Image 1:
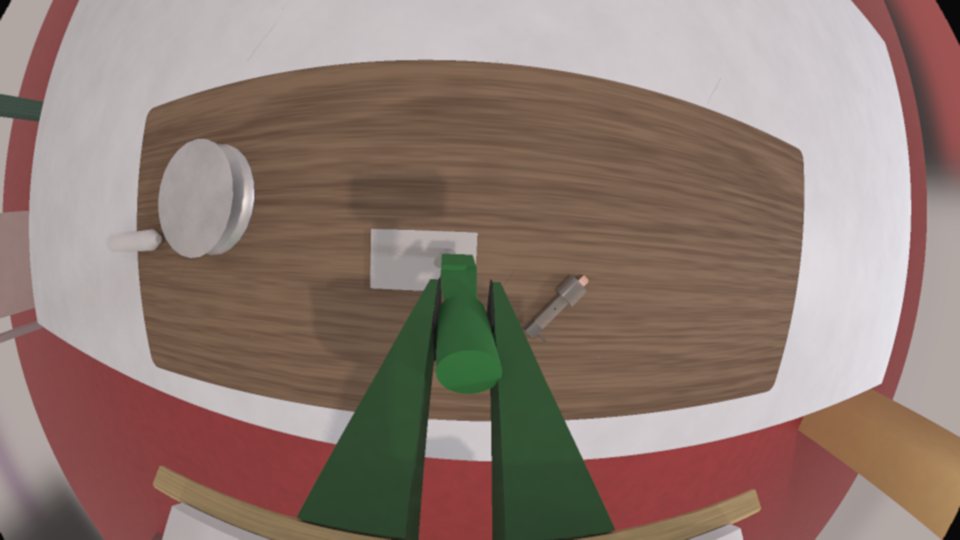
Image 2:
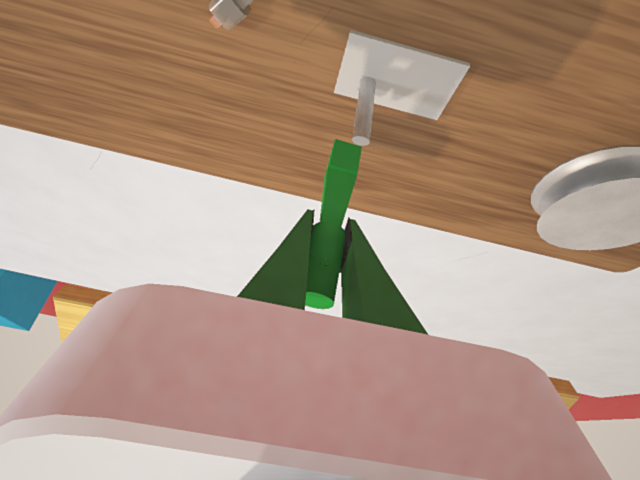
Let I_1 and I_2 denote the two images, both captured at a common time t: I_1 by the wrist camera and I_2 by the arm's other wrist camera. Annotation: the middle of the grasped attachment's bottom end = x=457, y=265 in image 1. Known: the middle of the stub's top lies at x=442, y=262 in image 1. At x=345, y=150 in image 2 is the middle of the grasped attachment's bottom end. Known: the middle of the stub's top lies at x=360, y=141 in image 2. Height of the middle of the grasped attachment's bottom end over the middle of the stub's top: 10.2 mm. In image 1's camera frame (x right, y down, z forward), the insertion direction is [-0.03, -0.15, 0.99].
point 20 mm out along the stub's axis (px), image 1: x=440, y=267
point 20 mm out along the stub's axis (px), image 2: x=357, y=167

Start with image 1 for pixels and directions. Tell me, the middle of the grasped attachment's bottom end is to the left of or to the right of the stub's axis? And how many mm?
7.5 mm right

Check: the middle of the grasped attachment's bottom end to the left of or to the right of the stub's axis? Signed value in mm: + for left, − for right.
-7.5
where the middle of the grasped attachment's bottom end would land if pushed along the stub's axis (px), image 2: x=347, y=137
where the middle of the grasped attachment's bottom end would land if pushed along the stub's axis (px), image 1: x=457, y=263

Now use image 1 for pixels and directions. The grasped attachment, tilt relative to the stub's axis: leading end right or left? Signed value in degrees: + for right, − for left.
-2.7

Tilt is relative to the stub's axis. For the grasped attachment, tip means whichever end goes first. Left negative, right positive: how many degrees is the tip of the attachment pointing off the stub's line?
-2.7°
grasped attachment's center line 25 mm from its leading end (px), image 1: x=458, y=281

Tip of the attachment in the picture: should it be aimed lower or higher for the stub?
lower

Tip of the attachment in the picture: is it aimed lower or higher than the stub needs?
higher
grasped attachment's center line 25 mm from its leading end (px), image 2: x=339, y=181

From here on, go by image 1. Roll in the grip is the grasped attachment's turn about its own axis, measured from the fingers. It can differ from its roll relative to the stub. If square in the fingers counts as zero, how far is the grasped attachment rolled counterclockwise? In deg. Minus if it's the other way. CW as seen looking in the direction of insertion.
-0.3
